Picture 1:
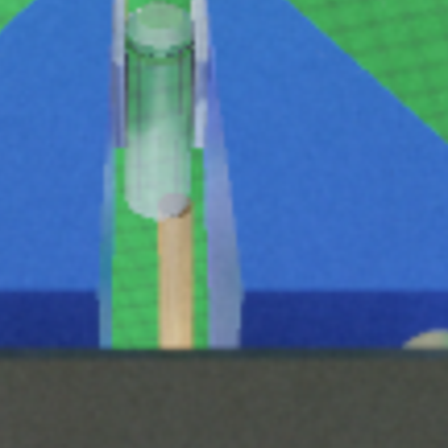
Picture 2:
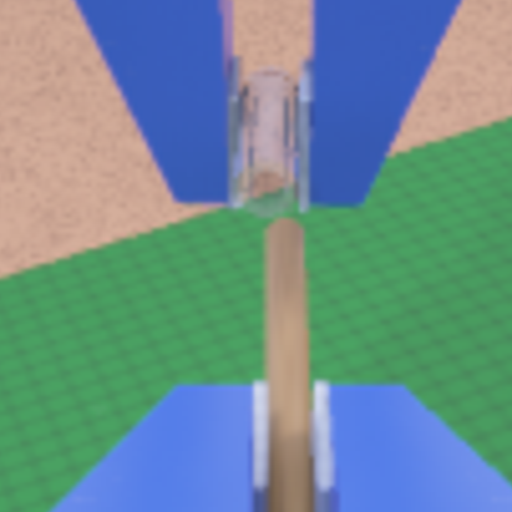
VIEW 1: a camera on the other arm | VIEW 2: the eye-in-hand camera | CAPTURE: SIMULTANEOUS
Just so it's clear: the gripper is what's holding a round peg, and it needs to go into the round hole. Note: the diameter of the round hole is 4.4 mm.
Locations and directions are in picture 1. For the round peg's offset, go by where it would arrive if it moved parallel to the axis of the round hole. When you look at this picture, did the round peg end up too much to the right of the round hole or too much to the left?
right
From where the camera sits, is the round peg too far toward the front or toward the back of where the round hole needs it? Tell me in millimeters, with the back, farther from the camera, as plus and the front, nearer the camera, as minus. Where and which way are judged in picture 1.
+3.2 mm
